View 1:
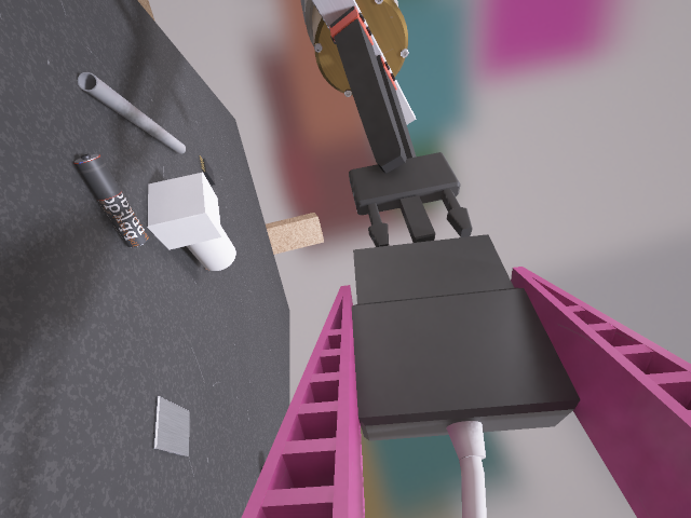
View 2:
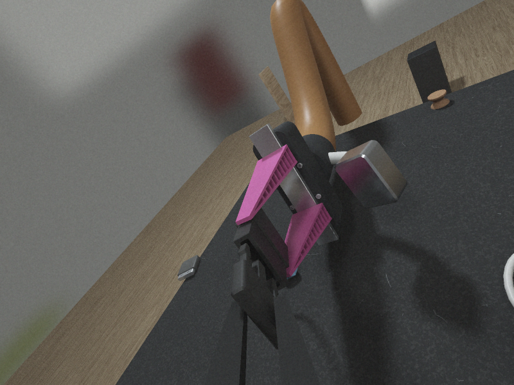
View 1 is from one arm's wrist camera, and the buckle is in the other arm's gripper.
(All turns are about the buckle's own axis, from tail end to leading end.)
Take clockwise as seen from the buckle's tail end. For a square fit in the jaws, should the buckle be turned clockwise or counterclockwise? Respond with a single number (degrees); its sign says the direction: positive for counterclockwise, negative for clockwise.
-26
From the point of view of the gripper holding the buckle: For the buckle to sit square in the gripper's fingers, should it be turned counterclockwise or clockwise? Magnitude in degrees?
26° clockwise
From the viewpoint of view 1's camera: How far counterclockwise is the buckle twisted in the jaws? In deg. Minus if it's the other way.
-26
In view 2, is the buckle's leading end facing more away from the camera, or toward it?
away
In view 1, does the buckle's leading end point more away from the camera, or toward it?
toward
